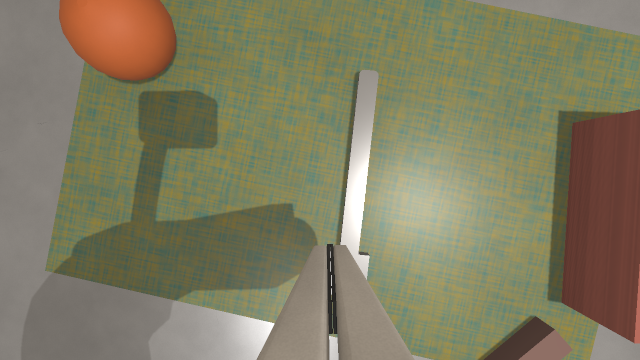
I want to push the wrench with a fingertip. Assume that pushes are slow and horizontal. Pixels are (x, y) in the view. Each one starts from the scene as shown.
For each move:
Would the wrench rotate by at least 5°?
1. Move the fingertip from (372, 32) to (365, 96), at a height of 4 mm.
No.
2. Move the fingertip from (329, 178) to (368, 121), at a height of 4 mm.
Yes.
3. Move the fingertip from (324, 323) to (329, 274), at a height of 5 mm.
No.
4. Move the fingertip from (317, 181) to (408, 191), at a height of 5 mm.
Yes.
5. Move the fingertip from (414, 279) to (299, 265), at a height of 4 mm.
Yes.
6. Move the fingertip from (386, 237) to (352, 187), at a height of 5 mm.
No.
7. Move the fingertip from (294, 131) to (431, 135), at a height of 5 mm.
Yes.
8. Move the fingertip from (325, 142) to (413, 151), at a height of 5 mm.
Yes.
